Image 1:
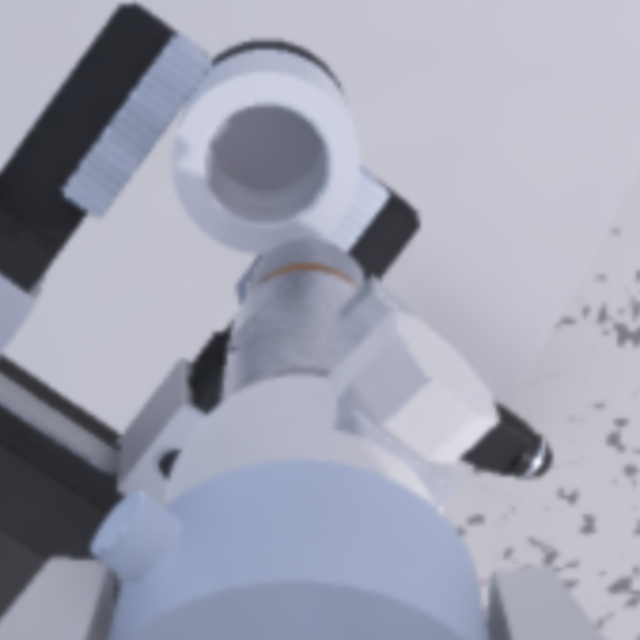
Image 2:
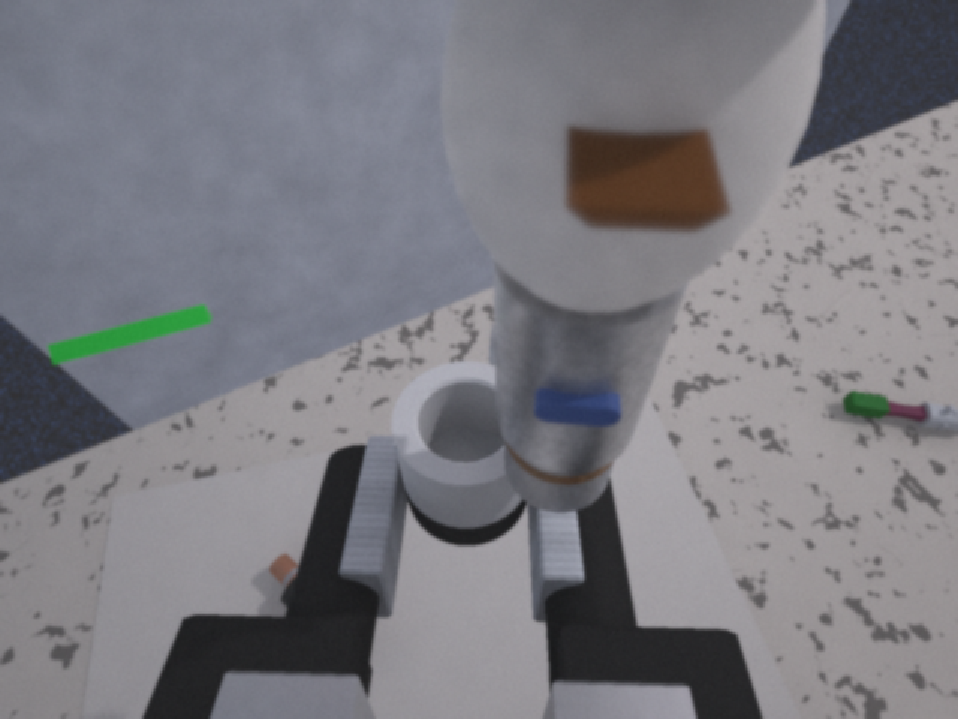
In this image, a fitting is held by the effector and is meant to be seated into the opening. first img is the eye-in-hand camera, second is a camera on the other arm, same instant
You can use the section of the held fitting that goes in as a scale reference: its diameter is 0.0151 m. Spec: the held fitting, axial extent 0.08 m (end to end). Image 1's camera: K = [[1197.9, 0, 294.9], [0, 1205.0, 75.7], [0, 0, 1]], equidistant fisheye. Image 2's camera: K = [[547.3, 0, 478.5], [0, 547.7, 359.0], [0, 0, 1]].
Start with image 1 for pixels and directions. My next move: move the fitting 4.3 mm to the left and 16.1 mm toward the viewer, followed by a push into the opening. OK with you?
No. Tilt the fitting's tail end 2 deg to the right, pivoting on its tip. Then make that move, and guide it straight in.
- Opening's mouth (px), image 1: (266, 165)
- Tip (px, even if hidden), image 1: (307, 292)
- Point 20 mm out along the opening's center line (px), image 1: (266, 216)
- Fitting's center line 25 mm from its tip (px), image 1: (305, 380)
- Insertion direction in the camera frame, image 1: [-0.02, -0.20, 0.98]
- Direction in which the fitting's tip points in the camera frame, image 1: [0.02, -0.21, 0.98]
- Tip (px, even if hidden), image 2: (556, 465)
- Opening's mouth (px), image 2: (465, 418)
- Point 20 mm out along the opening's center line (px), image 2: (461, 333)
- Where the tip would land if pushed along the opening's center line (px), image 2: (554, 473)
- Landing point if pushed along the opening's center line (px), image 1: (306, 285)
